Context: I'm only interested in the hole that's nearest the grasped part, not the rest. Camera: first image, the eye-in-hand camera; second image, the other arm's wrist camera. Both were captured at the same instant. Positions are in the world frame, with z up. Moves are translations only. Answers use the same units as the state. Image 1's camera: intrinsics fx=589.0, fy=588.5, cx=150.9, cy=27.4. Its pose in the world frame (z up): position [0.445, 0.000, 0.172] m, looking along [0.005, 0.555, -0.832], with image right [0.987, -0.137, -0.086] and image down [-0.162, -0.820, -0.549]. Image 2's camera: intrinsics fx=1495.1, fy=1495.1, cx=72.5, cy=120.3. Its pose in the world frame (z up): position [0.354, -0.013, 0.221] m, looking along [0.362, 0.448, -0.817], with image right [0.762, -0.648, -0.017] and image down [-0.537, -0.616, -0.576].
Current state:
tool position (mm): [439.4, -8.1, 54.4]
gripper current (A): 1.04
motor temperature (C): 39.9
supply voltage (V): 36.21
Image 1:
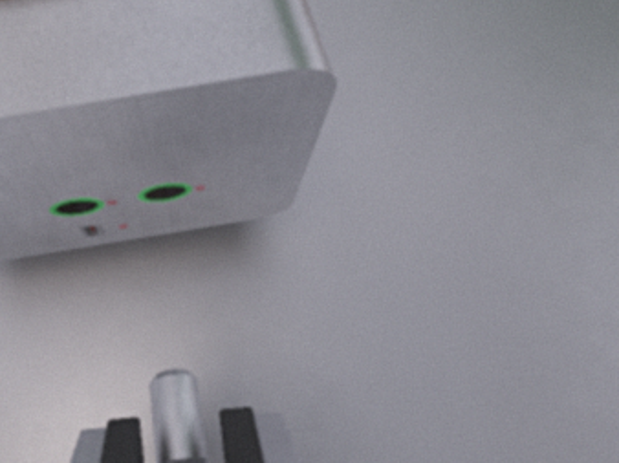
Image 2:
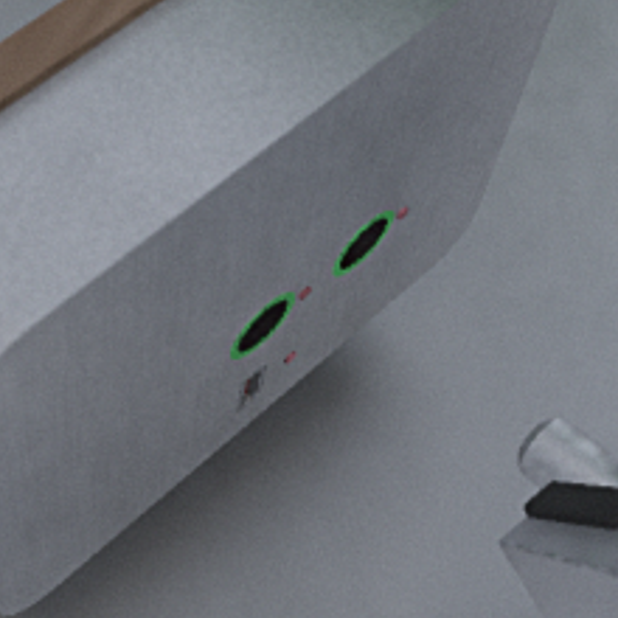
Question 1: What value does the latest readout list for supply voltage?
36.21 V

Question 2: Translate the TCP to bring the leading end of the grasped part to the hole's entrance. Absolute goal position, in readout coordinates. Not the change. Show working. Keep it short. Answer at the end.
Now at [439.4, -8.1, 54.4]
Move by [3.6, 31.4, 1.4]
x: 439.4 + 3.6 = 443.0
y: -8.1 + 31.4 = 23.3
z: 54.4 + 1.4 = 55.8
Answer: [443.0, 23.3, 55.8]
